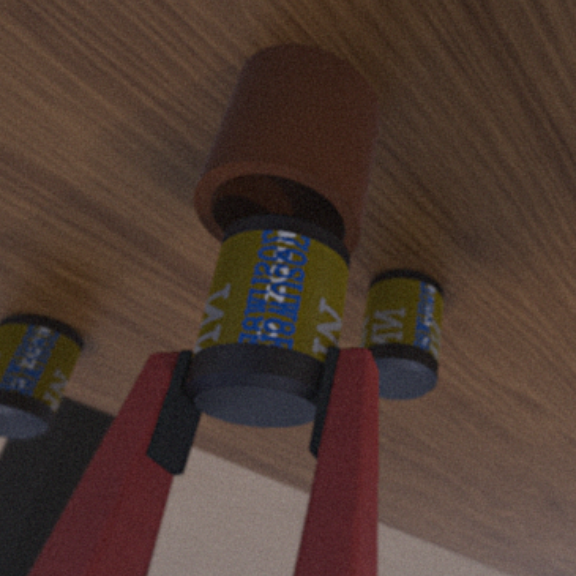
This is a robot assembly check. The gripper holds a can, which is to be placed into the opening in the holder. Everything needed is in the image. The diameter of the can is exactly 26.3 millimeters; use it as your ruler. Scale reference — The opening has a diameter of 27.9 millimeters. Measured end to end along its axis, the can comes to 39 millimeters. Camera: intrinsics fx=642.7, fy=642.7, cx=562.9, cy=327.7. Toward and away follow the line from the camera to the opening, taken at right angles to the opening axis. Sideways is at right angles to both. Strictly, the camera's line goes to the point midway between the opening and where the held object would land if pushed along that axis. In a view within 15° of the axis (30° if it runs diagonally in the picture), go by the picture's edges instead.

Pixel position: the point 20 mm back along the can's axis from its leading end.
(274, 323)
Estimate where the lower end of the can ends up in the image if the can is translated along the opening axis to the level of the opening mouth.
(293, 232)
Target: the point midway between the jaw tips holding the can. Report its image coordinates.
(269, 359)
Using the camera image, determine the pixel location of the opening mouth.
(280, 221)
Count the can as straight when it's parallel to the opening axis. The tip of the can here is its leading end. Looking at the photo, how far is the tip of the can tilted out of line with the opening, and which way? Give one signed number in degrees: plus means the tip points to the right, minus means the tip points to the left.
-3°
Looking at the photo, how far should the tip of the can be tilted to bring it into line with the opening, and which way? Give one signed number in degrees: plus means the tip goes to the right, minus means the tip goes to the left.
3°
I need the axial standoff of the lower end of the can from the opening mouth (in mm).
3.5 mm
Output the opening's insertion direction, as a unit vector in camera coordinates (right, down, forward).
[-0.04, -0.83, 0.56]
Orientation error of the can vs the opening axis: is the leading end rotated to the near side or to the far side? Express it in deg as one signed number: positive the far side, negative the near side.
-5
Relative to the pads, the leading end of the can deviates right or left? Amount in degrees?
0°
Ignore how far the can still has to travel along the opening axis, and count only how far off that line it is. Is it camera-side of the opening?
No.
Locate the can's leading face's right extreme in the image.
(341, 256)
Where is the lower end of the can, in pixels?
(290, 244)
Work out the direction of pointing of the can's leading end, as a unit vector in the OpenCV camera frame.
[-0.04, -0.88, 0.47]
